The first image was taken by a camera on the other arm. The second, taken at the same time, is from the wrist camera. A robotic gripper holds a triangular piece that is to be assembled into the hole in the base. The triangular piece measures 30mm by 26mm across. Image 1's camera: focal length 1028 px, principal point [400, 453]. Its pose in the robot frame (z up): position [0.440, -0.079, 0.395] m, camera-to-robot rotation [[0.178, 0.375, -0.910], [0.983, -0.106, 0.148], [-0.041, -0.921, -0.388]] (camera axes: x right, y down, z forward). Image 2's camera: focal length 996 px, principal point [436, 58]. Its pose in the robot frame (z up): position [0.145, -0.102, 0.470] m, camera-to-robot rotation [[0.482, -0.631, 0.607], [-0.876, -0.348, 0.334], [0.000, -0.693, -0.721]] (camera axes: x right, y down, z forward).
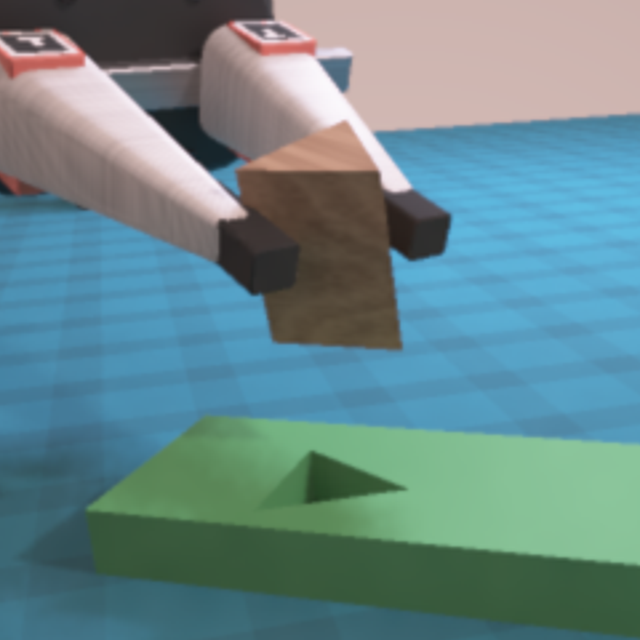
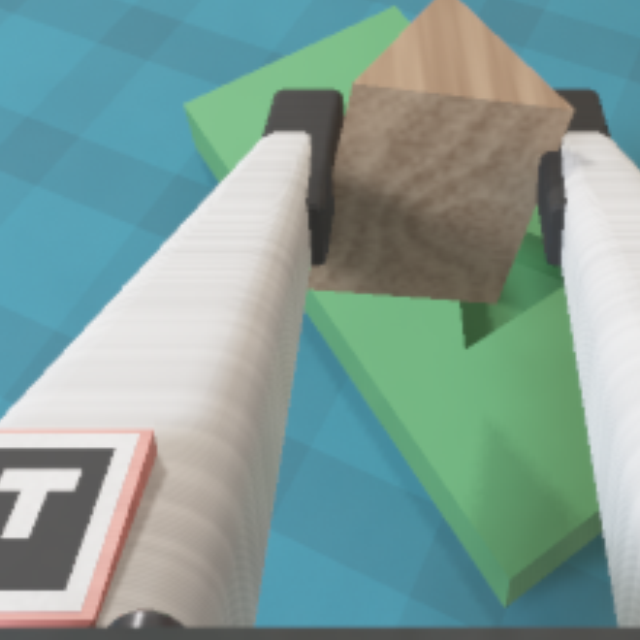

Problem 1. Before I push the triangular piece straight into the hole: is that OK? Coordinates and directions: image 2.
Not yet. Swing the triangular piece's back end 13° left and 10° towards the camera, pivoting on its leading end. Turn it 30° counterclockwise, as seen from its back end. Shift the triangular piece 18.5 mm right and 15.2 mm away from the camera. Then slide it straight in.
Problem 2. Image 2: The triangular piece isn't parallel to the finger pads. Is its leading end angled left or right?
left
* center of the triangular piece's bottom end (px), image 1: [348, 325]
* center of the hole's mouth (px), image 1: [324, 482]
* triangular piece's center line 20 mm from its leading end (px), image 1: [335, 244]
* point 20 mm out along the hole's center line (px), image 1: [318, 392]
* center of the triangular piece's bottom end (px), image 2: [399, 253]
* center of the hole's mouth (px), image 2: [505, 267]
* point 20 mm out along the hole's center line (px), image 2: [511, 206]
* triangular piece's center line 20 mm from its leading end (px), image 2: [426, 163]
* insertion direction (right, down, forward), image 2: [0.00, 0.69, 0.72]
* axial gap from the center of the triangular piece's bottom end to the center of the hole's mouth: 27.4 mm
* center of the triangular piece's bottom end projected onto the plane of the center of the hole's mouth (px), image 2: [403, 337]
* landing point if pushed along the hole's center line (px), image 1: [355, 439]
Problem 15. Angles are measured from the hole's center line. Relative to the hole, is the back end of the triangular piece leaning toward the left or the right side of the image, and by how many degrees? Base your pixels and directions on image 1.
Toward the left side, 5 degrees
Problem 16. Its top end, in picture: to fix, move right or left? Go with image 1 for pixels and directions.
right
